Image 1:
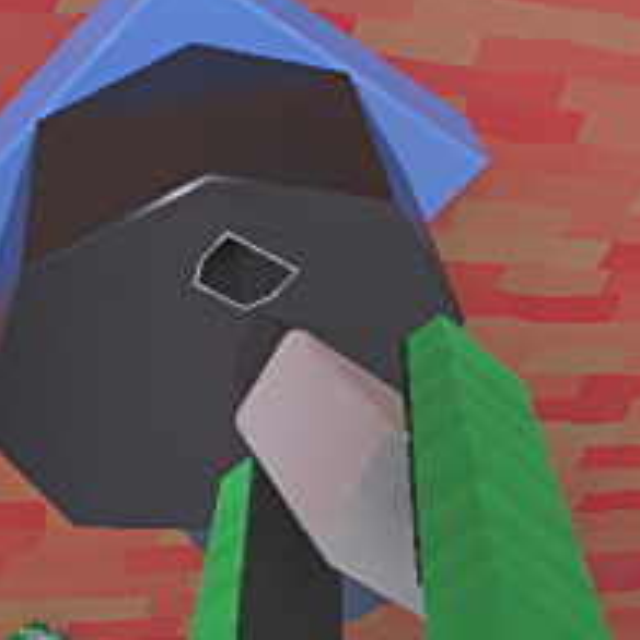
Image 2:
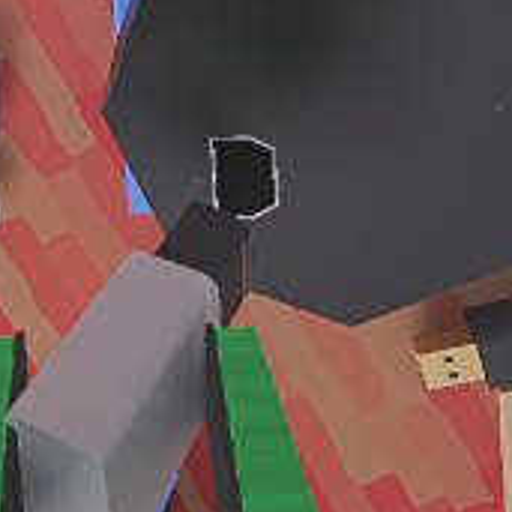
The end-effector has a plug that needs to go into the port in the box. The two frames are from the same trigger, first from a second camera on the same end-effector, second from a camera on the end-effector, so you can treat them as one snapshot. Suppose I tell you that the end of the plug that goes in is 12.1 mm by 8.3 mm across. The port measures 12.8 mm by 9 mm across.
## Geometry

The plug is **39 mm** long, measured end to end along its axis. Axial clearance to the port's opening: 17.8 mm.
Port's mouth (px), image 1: [241, 274]
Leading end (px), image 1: [278, 362]
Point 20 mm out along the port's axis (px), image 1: [260, 395]
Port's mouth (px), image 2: [244, 177]
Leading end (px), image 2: [224, 245]
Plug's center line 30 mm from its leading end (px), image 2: [107, 425]
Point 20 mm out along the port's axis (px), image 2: [253, 256]
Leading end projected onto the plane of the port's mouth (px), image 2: [220, 177]
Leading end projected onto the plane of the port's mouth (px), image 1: [259, 257]

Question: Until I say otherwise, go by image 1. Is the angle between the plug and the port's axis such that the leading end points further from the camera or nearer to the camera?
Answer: Further

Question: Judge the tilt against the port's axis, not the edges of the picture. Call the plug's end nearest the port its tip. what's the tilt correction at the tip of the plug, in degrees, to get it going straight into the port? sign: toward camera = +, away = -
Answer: +24°

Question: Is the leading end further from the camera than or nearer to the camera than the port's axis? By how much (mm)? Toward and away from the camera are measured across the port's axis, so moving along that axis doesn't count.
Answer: Nearer, 2 mm
